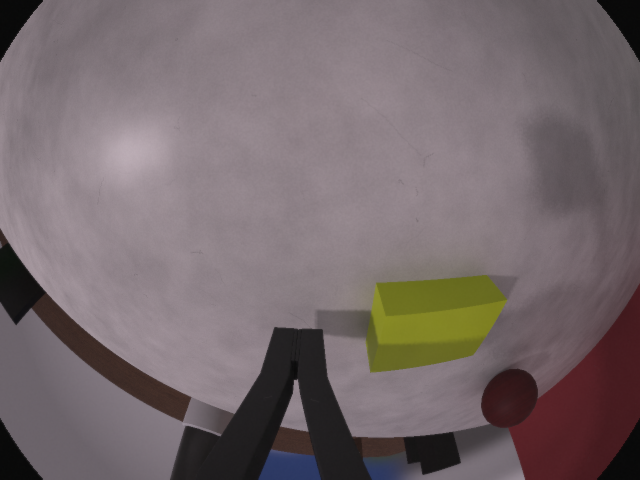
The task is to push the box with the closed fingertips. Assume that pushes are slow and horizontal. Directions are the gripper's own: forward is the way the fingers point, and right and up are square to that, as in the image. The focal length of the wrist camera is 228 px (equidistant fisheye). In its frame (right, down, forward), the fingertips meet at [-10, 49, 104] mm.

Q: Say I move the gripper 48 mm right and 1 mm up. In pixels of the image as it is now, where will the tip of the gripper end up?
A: [396, 336]

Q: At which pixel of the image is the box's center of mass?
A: [433, 325]

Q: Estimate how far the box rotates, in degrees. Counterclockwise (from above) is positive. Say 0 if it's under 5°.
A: 0
